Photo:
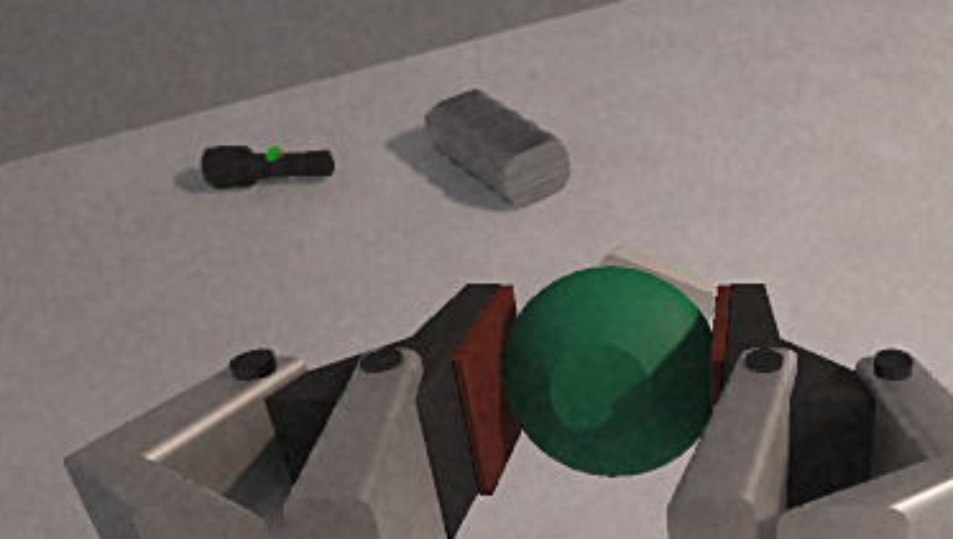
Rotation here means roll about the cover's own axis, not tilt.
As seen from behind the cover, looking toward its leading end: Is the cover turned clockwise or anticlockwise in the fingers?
clockwise

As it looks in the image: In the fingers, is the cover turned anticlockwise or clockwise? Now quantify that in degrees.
clockwise, 22 deg
